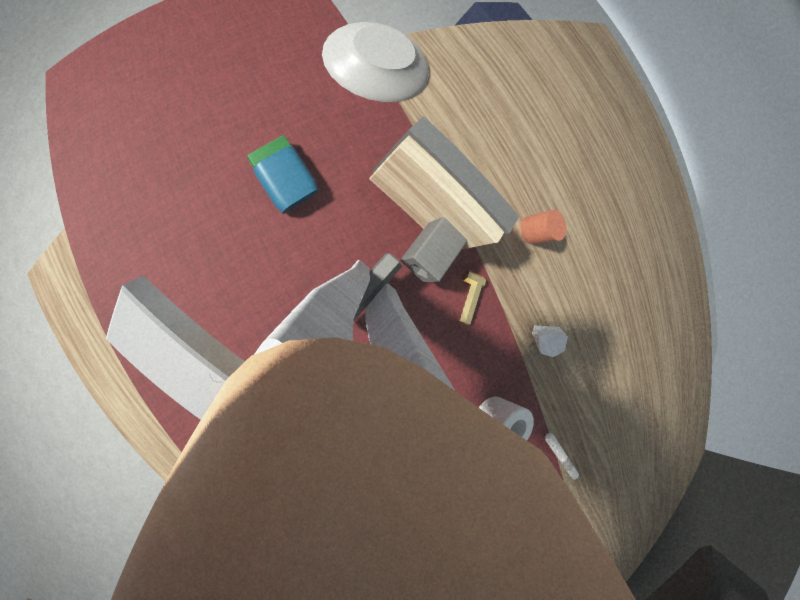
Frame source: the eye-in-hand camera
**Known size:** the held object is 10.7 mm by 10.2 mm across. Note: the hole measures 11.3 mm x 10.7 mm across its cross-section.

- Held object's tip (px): (394, 258)
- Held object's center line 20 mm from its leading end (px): (368, 288)
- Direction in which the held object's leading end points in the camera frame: [0.66, -0.75, 0.04]
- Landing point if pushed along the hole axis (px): (400, 251)
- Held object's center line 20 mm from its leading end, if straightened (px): (370, 290)
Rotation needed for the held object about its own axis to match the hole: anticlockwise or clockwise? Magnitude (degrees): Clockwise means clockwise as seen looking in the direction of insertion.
Clockwise, 1.6 degrees
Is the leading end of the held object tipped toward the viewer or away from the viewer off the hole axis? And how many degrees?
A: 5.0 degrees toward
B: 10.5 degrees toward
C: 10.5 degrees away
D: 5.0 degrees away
B
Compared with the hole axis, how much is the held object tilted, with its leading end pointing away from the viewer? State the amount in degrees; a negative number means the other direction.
-10.5
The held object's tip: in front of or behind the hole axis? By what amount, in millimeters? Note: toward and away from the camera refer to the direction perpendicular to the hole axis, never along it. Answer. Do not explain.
In front, 6.5 mm
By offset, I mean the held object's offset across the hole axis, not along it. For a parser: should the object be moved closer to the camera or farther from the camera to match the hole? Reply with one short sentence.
It should be moved farther from the camera.
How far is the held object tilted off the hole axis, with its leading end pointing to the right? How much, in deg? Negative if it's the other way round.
5.0
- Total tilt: 11.6 degrees
